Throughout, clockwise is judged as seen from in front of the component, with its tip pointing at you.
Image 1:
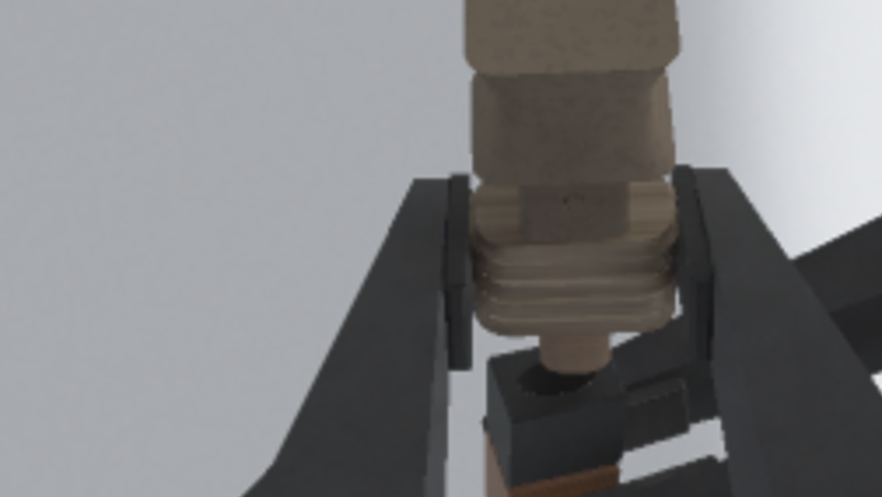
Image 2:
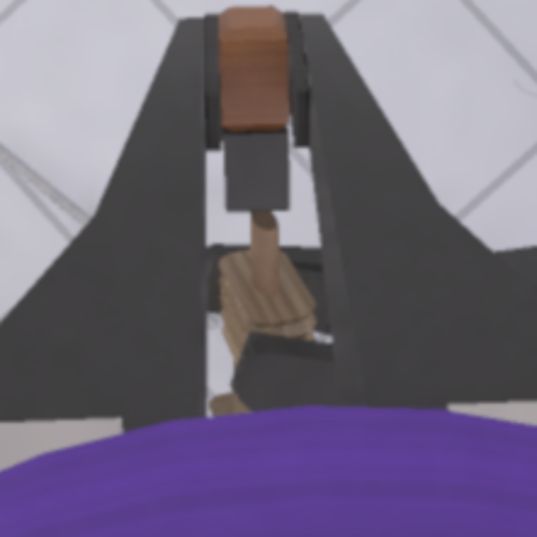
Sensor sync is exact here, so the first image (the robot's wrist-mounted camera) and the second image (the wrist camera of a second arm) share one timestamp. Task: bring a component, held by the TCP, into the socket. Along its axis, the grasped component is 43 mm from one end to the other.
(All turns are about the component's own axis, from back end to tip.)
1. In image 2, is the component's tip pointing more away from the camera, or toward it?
toward
